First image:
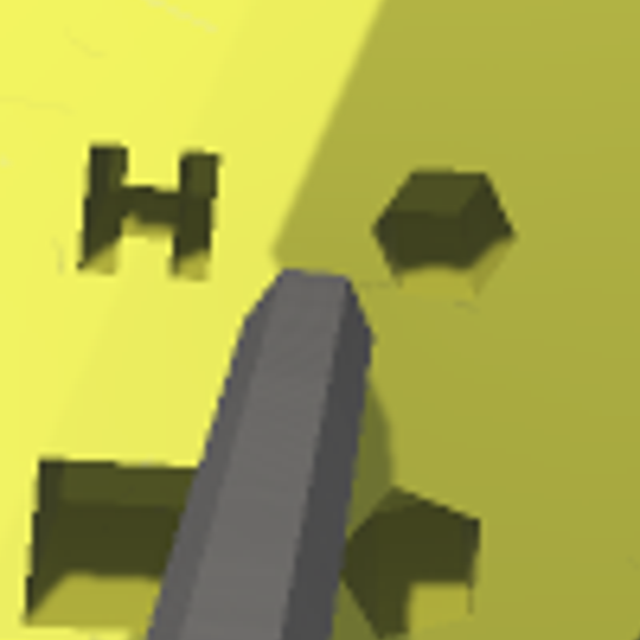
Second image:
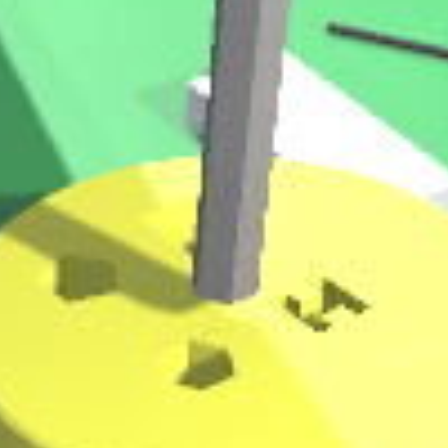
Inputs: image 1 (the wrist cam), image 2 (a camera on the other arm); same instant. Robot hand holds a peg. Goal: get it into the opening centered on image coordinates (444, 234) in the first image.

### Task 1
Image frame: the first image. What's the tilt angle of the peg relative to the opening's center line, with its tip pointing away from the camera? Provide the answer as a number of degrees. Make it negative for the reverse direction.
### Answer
-1
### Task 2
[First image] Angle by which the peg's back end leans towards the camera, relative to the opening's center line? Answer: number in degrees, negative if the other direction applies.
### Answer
-1
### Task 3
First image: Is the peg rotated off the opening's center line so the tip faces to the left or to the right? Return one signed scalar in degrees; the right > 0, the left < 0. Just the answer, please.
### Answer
+4
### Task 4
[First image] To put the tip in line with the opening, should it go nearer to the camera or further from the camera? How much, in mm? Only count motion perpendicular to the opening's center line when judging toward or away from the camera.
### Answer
Nearer, 5 mm
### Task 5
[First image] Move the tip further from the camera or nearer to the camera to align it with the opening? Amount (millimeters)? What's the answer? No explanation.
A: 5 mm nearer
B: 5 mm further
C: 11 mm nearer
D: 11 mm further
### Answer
A
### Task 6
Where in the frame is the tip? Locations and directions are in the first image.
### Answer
(308, 327)
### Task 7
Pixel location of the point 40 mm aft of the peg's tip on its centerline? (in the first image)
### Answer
(254, 570)
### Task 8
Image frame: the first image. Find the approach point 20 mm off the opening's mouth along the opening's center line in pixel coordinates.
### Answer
(457, 316)
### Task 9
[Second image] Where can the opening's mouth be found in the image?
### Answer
(195, 364)
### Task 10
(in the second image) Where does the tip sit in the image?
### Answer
(224, 286)
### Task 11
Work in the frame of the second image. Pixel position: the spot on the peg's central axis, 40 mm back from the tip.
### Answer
(248, 42)
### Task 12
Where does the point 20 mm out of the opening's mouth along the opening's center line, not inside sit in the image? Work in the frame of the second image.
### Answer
(202, 254)
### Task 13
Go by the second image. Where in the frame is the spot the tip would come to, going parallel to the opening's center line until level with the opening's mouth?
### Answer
(222, 317)
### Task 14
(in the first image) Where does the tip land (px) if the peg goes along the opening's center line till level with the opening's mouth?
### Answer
(309, 303)
